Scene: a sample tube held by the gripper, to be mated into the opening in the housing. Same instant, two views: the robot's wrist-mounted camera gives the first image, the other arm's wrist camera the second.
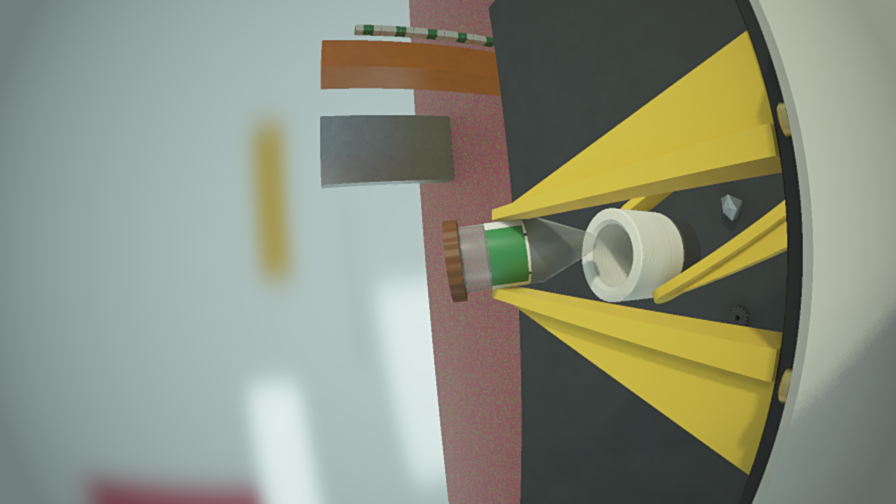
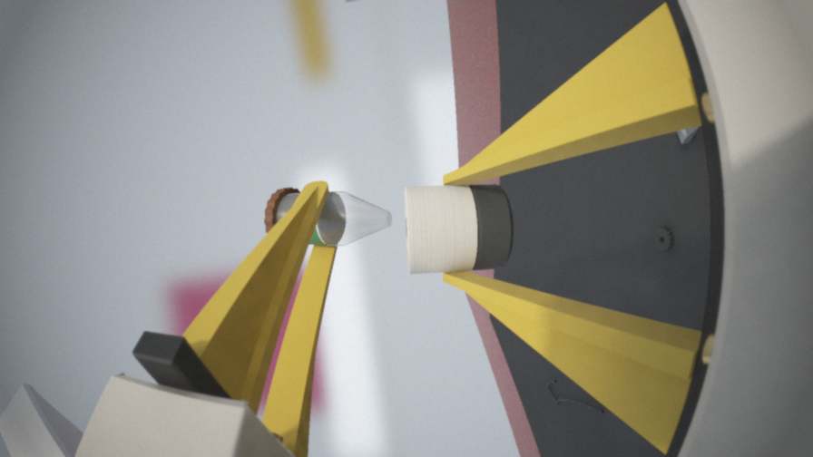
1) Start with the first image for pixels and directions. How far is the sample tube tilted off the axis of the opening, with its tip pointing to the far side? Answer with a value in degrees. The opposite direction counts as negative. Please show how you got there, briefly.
If it were straight, the sample tube would be seen about 51° from end-on
It's seen about 70° from end-on
Its rear end leans 70 - 51 = 19° to the far side, so its tip points to the near side
Answer: -19
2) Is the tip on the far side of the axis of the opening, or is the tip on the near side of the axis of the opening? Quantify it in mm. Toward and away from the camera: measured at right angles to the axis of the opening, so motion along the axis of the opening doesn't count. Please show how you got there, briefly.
The first image: tip at (593, 241), opening at (608, 255)
The second image: tip at (389, 219), opening at (406, 230)
Let g be the gap along the axis, d the offset away from the first image's camera, and s the offset downward in the first image
s ≈ -6.0 mm
In the first image it looks 6.7 mm out along the axis: 0.75 g + 0.66 d + 0.02 s = 6.7
In the second image it looks 7.9 mm out along the axis: 1.0 g + 0.02 d + 0.01 s = 7.9
Solving: g = 7.9 mm, d = 1.3 mm
Answer: 1.3 mm to the far side
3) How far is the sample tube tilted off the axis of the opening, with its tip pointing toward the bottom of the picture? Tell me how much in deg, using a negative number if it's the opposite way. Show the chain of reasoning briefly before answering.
Tip at (593, 241)
50 mm back along its center line: (480, 257)
If it were straight, that would be at (487, 240)
The difference has a component of 17.6 px toward the bottom of the picture
At about 2.52 px/mm, that's 17.6 / 2.52 = 7.0 mm
Its rear end leans asin(7.0 / 50) = 8° that way, so its tip points toward the top of the picture
Answer: -8
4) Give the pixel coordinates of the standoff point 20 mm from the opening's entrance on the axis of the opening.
(573, 255)
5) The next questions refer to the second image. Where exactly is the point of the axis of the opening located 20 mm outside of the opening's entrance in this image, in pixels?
(364, 232)
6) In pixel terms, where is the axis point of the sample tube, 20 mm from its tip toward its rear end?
(351, 218)
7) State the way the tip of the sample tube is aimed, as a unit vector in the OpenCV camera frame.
[0.94, 0.02, -0.33]
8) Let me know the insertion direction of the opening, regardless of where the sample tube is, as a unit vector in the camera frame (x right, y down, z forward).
[1.00, -0.04, 0.02]
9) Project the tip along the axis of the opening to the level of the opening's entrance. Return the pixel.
(406, 218)
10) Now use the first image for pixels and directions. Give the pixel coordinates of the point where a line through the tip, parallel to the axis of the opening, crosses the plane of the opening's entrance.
(606, 241)
